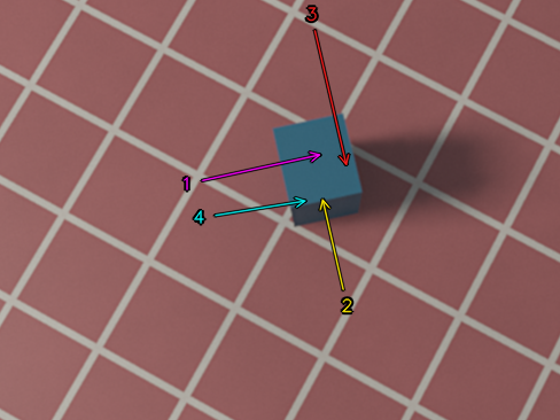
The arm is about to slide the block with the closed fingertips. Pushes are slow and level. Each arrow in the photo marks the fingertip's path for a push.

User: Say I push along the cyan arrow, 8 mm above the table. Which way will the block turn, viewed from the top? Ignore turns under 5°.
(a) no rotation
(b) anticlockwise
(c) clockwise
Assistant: b
